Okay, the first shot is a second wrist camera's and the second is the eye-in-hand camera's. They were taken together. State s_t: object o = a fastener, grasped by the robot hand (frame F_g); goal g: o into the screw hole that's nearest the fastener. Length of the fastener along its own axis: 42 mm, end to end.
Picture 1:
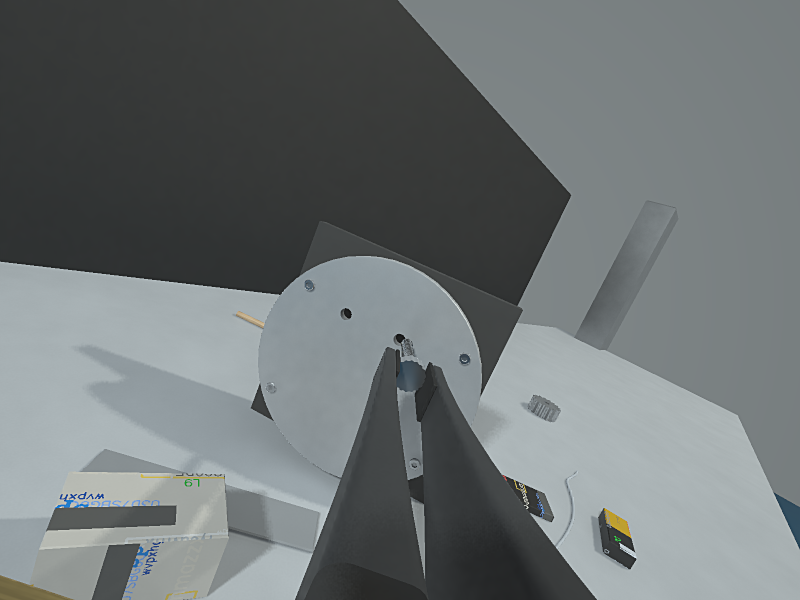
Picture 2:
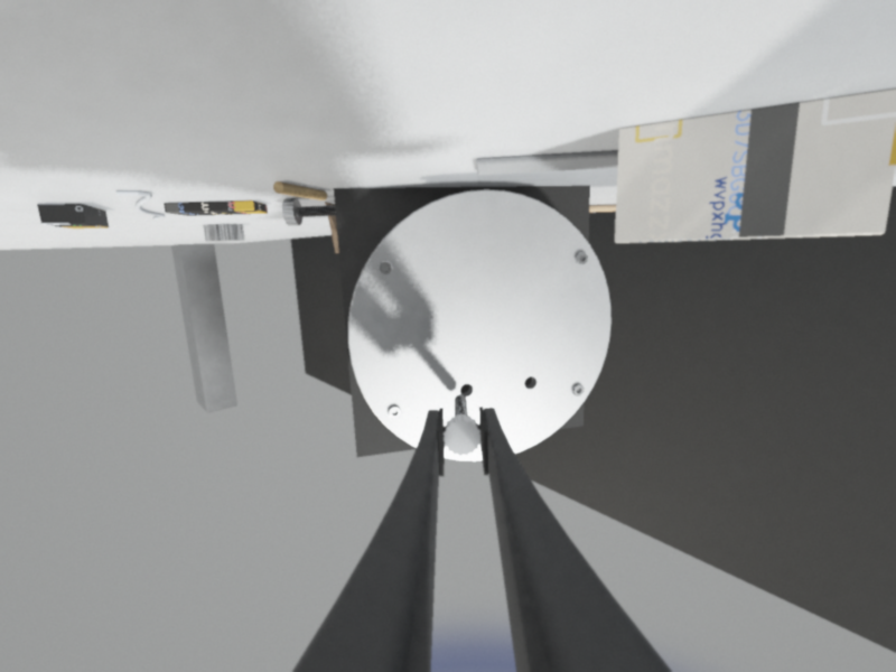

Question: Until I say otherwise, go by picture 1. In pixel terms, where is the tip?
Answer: (406, 343)
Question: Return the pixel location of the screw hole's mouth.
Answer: (399, 339)
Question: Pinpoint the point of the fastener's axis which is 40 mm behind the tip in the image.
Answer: (408, 374)
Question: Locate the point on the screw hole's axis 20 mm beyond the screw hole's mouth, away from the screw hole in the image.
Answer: (390, 348)
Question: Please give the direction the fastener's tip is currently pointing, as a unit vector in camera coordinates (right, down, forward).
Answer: [0.01, -0.20, 0.98]
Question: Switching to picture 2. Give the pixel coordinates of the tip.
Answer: (460, 400)
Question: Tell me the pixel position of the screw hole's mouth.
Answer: (466, 390)
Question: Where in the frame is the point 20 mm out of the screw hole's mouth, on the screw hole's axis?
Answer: (479, 404)
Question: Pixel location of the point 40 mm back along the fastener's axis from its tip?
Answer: (462, 435)
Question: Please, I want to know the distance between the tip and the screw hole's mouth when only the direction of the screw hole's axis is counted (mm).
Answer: 7 mm
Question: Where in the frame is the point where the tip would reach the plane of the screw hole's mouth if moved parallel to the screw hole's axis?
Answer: (456, 395)
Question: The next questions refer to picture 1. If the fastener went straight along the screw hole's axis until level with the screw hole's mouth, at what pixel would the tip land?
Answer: (409, 340)
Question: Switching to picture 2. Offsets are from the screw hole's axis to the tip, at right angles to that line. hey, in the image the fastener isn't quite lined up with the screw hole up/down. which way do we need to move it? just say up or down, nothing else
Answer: up
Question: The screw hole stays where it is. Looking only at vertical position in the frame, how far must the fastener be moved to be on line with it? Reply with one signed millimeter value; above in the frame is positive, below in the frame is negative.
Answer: +2 mm
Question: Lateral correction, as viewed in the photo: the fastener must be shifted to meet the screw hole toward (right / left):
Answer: Right
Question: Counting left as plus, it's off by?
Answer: 5 mm
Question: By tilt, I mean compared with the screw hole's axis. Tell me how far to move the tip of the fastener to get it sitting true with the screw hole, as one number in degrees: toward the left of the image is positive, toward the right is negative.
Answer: 14°
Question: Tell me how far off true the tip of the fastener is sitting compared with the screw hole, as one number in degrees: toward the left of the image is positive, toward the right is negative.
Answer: -14°
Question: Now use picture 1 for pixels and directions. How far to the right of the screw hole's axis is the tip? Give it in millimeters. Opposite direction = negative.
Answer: 6
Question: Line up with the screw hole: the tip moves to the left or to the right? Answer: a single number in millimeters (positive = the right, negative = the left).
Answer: -6
